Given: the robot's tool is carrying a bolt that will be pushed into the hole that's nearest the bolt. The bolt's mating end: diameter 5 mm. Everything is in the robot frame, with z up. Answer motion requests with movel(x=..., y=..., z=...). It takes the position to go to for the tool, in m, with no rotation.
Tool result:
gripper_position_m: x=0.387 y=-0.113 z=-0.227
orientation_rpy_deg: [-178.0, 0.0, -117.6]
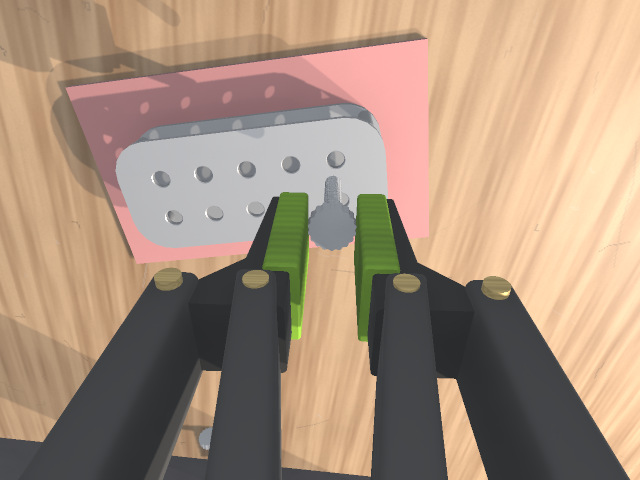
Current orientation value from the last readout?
[-178.0, 0.0, -117.6]
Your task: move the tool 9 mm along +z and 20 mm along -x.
movel(x=0.367, y=-0.113, z=-0.218)
